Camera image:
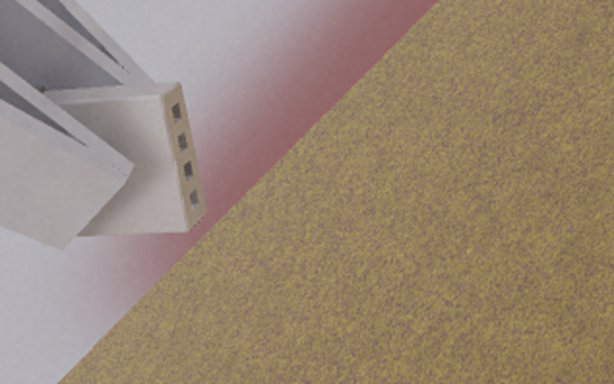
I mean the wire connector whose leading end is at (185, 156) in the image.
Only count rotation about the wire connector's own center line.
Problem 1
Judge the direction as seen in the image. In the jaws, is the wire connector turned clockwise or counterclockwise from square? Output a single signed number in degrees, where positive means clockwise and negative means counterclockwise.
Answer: 18
